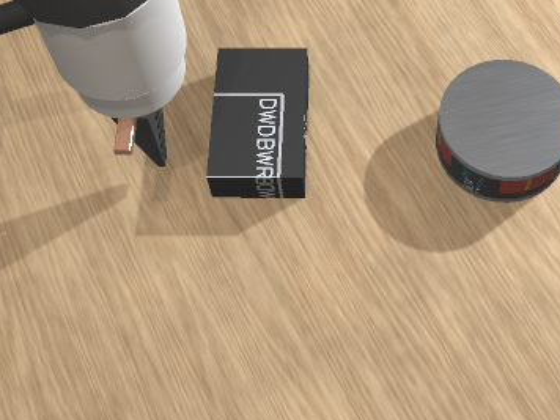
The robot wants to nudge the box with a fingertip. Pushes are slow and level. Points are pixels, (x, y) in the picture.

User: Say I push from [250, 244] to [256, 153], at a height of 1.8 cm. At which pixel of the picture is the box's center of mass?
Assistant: [260, 121]

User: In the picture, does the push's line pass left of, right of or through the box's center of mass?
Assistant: Through it

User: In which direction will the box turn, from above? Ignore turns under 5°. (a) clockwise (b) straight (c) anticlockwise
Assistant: b
